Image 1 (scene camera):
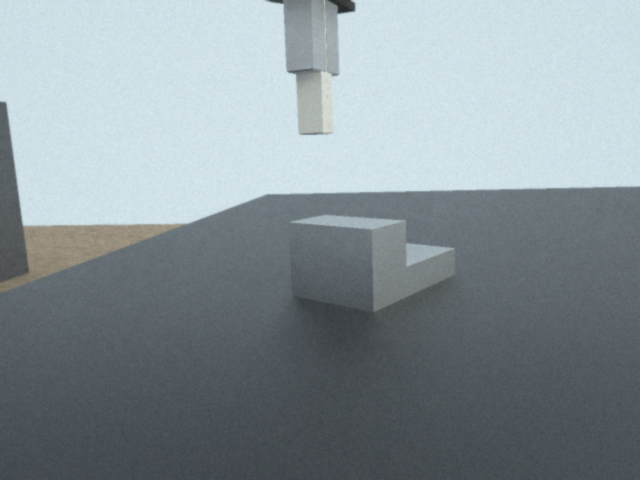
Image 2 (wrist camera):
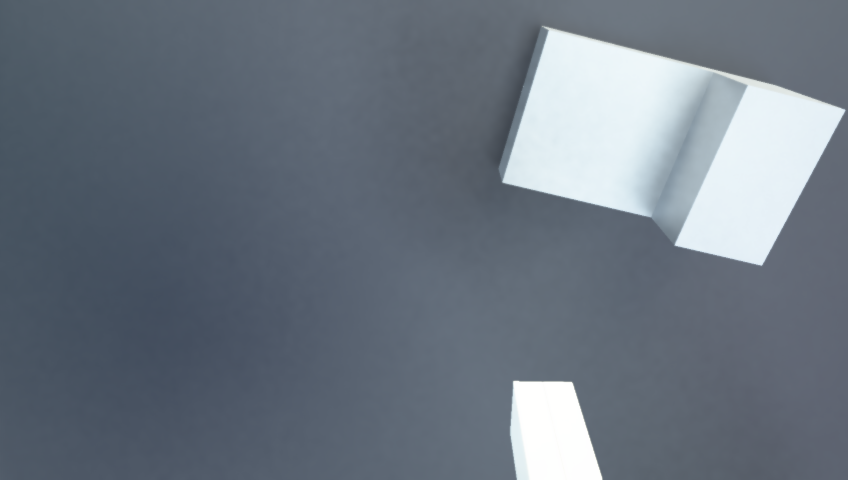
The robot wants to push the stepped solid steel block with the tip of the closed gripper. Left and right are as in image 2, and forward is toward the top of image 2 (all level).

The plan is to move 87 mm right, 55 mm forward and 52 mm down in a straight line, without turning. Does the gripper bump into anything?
Yes
